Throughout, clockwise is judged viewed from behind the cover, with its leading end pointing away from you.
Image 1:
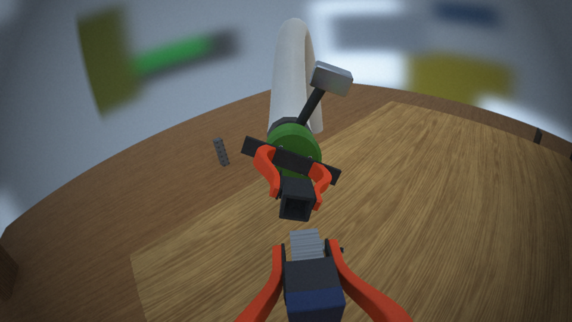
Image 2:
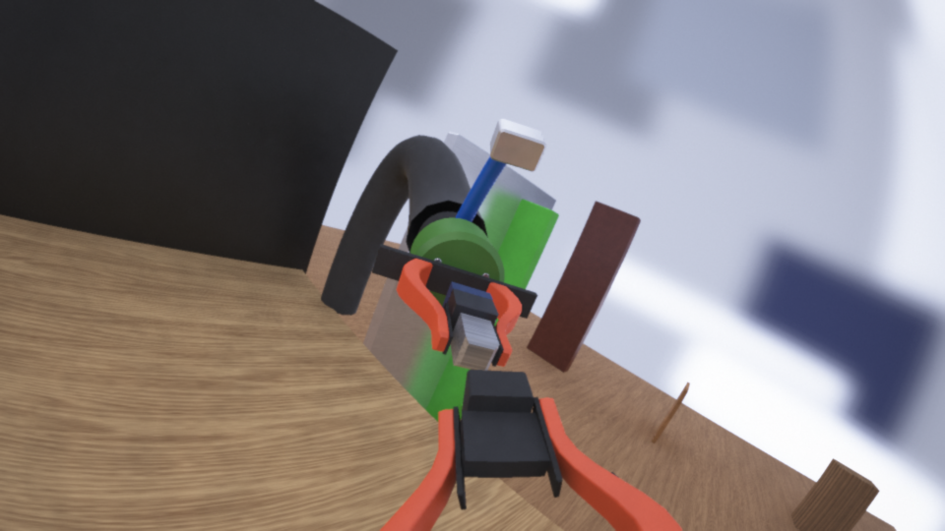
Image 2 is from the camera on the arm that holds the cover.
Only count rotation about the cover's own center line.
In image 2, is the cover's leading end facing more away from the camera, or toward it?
Away
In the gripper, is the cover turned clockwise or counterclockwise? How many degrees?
12 degrees clockwise
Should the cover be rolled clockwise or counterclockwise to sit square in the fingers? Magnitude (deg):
12 degrees counterclockwise
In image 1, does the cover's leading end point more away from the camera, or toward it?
Toward
